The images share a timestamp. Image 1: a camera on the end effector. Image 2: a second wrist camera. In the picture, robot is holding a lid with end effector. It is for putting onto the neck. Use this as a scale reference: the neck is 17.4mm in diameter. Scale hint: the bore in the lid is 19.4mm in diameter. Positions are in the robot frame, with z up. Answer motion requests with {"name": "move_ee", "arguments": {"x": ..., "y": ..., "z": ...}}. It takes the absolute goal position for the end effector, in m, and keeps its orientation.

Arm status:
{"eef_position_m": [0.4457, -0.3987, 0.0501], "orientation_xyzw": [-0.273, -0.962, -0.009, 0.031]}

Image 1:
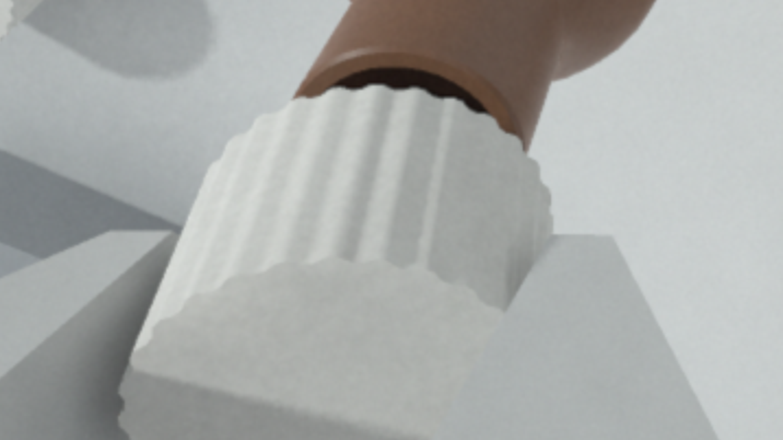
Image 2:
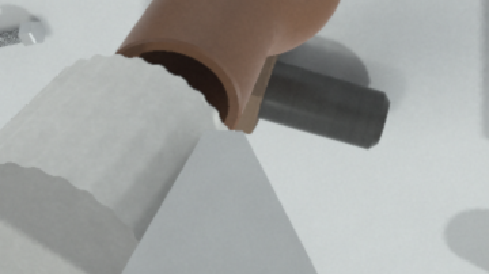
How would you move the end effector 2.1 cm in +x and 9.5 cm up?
{"name": "move_ee", "arguments": {"x": 0.4667, "y": -0.3987, "z": 0.1451}}
